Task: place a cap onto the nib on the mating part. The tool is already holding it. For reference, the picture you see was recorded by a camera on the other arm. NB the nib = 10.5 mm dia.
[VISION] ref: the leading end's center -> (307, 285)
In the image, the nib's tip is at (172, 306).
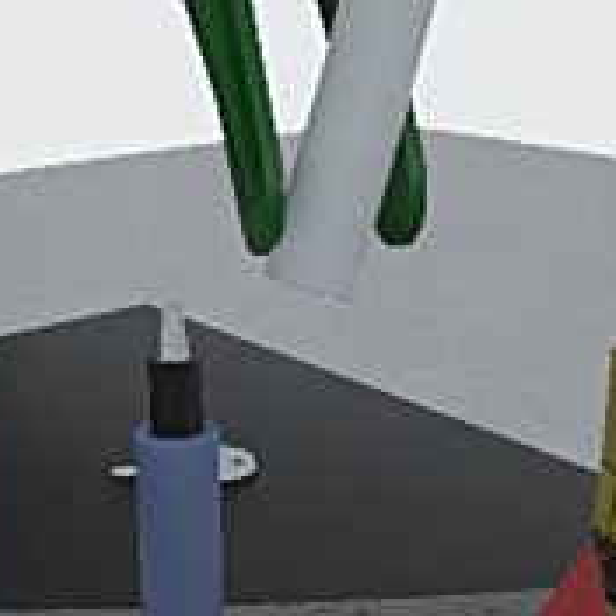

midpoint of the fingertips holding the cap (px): (340, 241)
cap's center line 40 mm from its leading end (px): (378, 37)
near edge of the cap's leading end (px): (312, 291)
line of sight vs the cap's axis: 85°
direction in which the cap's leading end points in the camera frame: [-0.26, 0.95, 0.19]
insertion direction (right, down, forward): [0.05, 0.95, 0.31]
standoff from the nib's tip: 8.9 mm
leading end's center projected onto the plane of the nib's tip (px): (308, 340)
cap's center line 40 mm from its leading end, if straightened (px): (303, 25)
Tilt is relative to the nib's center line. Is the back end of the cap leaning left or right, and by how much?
Right, 17°
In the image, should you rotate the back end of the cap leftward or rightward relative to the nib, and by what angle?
Leftward, 17°
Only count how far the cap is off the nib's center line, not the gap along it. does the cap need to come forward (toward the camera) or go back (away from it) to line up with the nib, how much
back, 21.4 mm
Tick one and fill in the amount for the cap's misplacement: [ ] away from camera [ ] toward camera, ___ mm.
Toward camera, 21.4 mm
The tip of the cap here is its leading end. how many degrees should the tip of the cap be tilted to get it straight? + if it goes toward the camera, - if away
-9°
